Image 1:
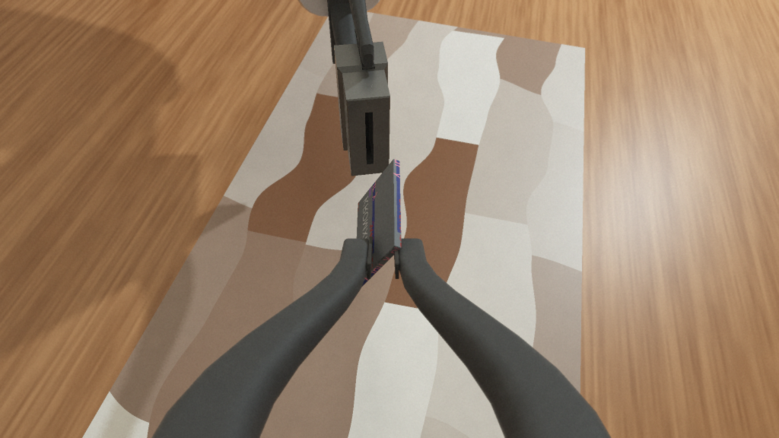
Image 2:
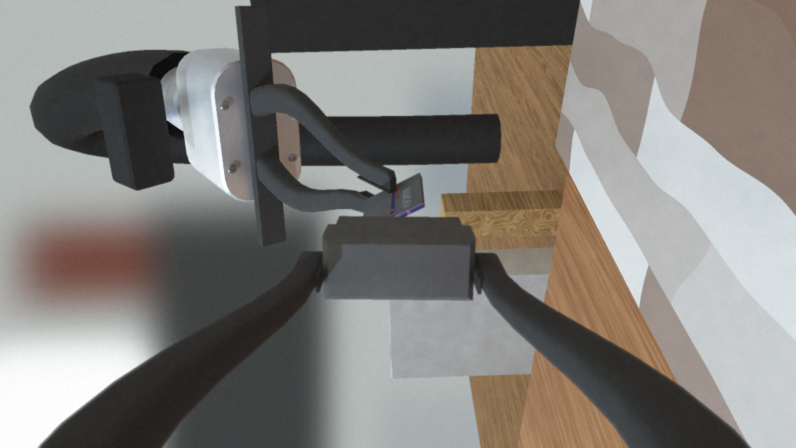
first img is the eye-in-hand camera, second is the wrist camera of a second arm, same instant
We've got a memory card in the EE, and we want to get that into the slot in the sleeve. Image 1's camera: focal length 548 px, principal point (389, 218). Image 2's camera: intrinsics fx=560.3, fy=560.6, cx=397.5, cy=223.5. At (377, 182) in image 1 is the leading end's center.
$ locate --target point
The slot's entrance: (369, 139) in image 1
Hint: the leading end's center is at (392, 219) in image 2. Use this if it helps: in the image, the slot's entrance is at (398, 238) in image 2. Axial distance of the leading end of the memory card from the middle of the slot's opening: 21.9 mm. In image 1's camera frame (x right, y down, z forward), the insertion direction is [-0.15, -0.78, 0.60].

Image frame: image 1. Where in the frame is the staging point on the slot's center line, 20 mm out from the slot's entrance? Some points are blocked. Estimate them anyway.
(377, 182)
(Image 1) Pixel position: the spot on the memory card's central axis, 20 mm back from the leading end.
(377, 233)
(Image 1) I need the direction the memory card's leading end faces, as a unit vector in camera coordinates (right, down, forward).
[0.00, -0.79, 0.61]
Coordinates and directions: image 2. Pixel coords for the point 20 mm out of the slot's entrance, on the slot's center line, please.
(399, 221)
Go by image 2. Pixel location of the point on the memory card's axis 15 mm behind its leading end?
(393, 203)
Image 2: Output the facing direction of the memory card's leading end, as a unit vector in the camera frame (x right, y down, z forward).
[-0.01, 0.40, -0.92]
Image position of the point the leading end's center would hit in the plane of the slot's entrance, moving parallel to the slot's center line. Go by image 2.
(391, 238)
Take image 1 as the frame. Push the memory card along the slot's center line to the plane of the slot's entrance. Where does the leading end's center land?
(369, 134)
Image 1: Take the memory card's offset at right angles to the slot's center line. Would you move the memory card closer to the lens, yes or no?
No
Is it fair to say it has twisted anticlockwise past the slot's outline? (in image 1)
No
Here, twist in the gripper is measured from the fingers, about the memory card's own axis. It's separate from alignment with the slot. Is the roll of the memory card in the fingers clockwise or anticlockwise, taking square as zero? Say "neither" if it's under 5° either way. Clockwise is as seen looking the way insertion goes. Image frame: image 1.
clockwise
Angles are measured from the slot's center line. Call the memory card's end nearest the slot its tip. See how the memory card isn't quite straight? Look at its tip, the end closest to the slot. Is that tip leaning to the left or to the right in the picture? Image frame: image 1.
Right
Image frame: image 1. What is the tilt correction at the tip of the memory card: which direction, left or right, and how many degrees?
Left, 8°
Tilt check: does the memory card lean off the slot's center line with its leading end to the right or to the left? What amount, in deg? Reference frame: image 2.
0°
